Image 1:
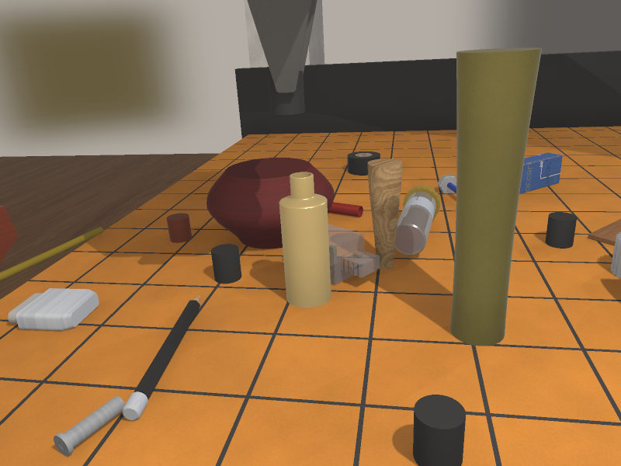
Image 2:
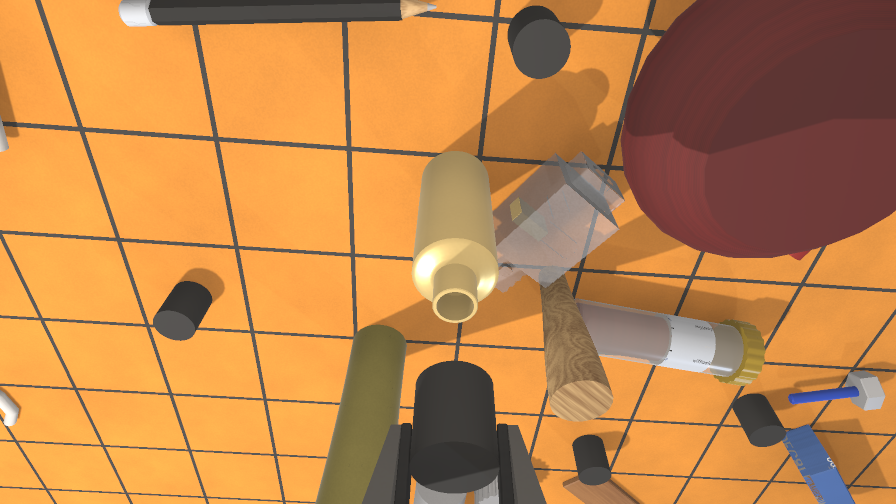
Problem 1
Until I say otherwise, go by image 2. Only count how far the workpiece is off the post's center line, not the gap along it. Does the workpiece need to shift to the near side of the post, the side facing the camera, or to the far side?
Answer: far
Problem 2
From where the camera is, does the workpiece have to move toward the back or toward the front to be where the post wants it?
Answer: back
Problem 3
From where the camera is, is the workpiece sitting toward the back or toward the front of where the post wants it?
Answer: front
